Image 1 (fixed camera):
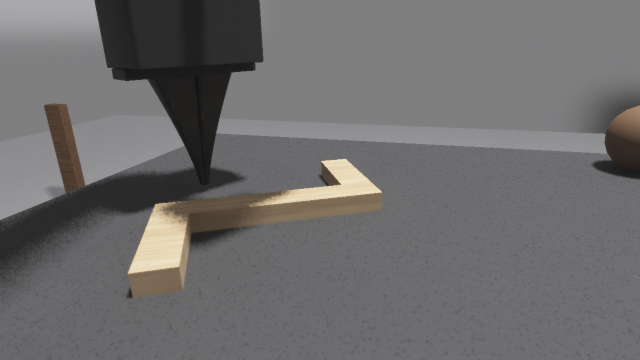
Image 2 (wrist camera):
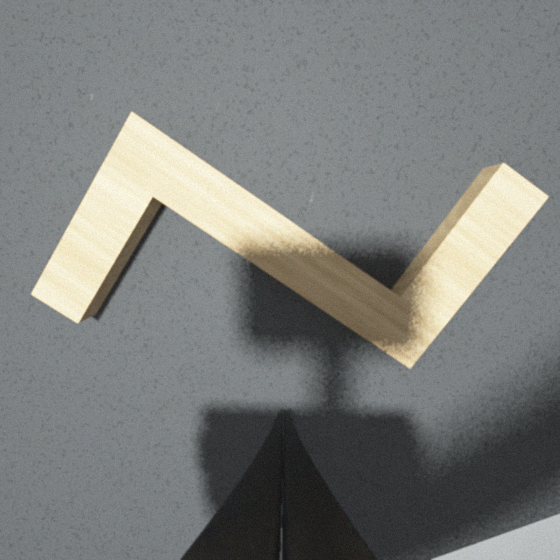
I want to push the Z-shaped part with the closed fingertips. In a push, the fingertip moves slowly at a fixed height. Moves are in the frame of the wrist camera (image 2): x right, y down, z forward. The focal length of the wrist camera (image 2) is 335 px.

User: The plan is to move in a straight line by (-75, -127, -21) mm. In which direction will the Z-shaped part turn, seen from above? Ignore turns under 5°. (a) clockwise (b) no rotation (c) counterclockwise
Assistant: a

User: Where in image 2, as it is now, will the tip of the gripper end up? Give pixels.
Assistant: (65, 68)
